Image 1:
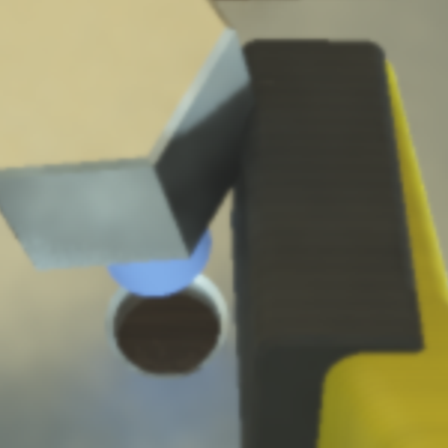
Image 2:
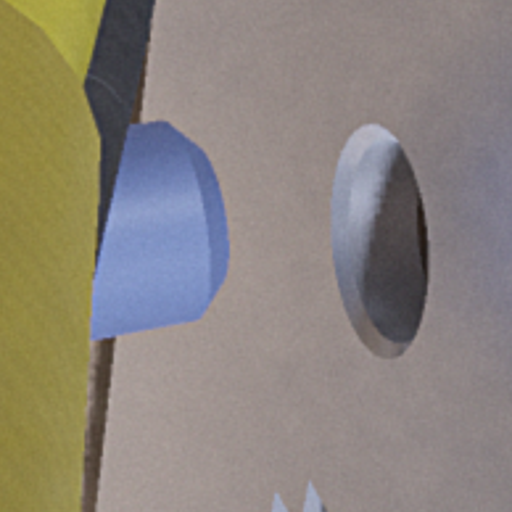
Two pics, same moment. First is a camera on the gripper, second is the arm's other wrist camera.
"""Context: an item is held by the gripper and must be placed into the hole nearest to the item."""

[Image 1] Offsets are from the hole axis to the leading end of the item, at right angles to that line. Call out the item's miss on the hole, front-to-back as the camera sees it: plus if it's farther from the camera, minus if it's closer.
+3.1 mm
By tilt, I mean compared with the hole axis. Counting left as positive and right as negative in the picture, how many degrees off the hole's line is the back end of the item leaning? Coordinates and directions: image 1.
6°
